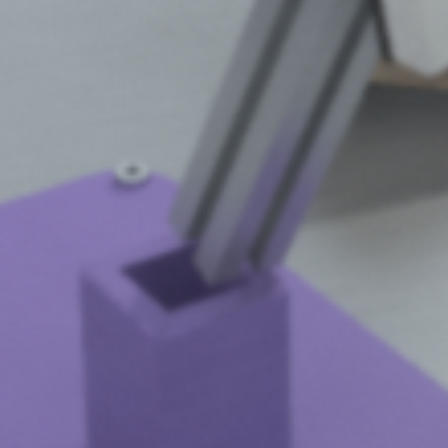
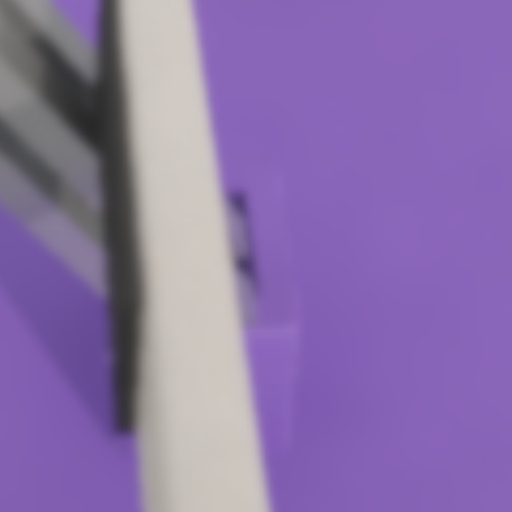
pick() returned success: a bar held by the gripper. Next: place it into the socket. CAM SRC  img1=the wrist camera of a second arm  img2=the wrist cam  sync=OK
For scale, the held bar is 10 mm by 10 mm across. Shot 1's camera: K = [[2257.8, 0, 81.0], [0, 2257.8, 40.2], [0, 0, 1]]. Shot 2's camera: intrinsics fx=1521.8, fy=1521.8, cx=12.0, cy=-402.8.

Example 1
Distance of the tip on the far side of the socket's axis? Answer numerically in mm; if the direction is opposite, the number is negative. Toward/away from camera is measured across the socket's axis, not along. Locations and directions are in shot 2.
-5
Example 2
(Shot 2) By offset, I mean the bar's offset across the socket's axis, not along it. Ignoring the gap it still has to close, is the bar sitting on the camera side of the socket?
Yes
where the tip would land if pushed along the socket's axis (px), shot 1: [224, 261]
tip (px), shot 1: [224, 242]
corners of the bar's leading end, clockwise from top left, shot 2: [148, 241], [243, 218], [257, 324], [157, 346]
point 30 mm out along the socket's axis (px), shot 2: [197, 56]
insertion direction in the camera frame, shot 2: [0.07, 0.80, 0.60]
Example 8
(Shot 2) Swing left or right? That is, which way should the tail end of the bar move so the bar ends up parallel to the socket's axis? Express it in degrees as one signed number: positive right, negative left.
22
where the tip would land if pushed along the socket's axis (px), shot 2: [201, 295]
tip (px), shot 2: [201, 281]
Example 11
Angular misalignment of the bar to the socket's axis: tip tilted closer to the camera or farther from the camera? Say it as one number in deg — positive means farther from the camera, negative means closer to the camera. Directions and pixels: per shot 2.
8
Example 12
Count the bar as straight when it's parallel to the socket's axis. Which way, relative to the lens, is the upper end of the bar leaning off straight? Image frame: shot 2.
Toward the lens
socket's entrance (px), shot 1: [184, 275]
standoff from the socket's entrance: 3 mm
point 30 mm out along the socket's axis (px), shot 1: [178, 37]
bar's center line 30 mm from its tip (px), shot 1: [304, 56]
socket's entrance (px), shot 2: [196, 242]
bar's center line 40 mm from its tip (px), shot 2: [13, 90]
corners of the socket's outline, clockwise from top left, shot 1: [116, 268], [198, 240], [252, 283], [168, 313]
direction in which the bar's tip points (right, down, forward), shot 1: [-0.24, 0.71, 0.66]
